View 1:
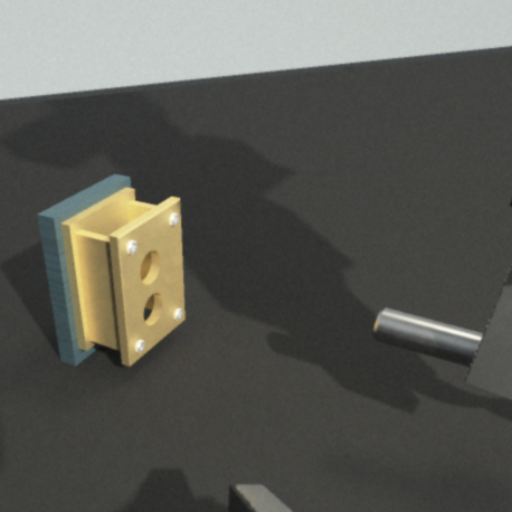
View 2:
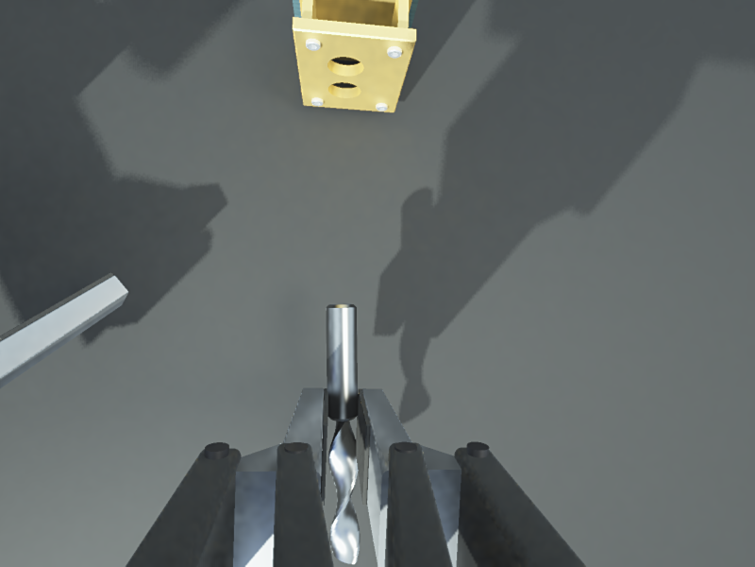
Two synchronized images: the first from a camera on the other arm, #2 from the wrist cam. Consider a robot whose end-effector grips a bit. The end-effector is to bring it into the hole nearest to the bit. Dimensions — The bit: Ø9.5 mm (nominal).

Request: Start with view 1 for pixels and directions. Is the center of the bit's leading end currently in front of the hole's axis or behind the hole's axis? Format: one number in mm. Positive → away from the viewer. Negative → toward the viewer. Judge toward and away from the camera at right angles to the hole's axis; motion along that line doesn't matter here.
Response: 0.9
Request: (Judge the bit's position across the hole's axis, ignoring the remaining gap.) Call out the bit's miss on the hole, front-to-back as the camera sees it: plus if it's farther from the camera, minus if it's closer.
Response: +0.9 mm
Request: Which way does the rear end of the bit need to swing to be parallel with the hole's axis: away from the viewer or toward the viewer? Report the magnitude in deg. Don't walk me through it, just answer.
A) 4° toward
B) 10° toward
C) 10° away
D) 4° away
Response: A
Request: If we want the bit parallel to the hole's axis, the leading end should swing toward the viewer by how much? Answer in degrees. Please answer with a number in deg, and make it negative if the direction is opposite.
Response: -4
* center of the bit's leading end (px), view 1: (377, 323)
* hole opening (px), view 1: (150, 267)
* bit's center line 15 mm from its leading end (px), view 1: (433, 338)
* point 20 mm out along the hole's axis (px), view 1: (202, 281)
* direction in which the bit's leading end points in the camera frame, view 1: [-0.86, -0.28, 0.44]
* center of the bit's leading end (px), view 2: (341, 304)
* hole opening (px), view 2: (345, 66)
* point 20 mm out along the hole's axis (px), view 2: (343, 127)
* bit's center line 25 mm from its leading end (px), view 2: (342, 385)
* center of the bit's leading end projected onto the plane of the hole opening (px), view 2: (350, 66)
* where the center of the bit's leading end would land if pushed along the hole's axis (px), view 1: (152, 264)
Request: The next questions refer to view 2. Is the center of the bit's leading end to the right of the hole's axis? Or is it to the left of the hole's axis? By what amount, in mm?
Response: 1.5 mm right
